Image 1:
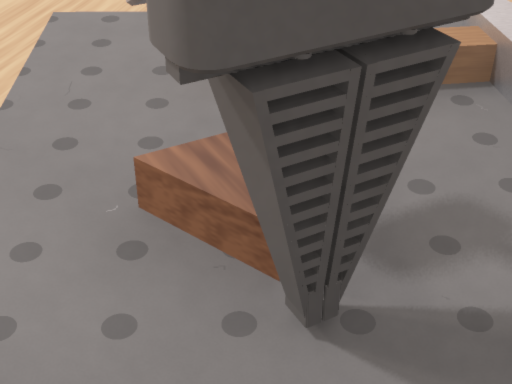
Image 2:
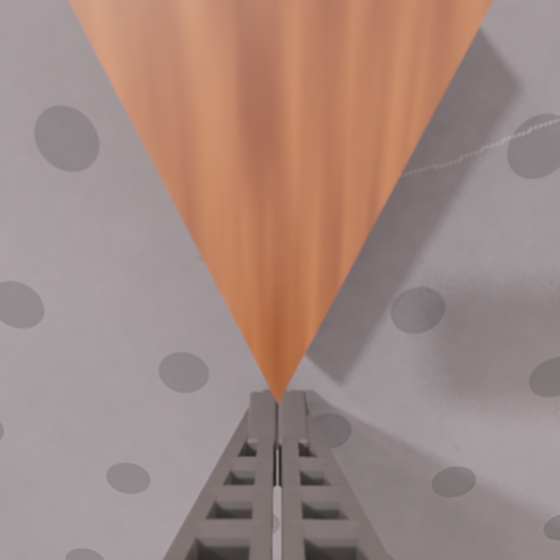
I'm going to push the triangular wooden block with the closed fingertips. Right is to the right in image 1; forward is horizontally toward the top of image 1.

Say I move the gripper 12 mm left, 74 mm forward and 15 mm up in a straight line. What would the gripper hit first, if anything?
The triangular wooden block
